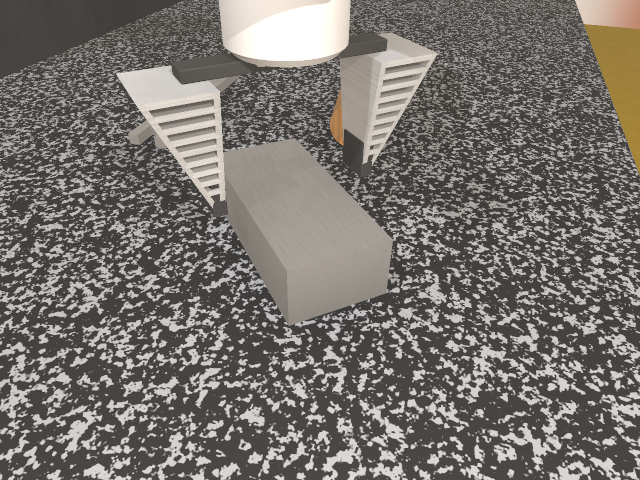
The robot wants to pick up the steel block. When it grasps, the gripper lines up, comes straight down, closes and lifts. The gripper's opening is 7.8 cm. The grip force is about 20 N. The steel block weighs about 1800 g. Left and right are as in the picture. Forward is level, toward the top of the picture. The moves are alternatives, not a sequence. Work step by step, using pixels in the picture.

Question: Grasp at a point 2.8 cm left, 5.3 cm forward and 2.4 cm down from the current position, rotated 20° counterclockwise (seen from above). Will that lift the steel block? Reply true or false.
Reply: Open fingertips: [204, 198] and [292, 153]
Their height above the table: 1.5 cm
Way in: clear.
The fingers overlap it by 2.0 cm from their tips.
They meet a corner or a slope.
That's too steep for friction to hold.
Answer: false

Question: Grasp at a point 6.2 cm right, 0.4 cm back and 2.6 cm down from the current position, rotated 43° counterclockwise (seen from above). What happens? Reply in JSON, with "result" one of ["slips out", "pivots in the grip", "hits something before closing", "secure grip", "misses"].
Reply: Open fingertips: [384, 273] and [411, 195]
Their height above the table: 1.3 cm
Way in: a finger hits the steel block at [369, 235].
Answer: {"result": "hits something before closing"}
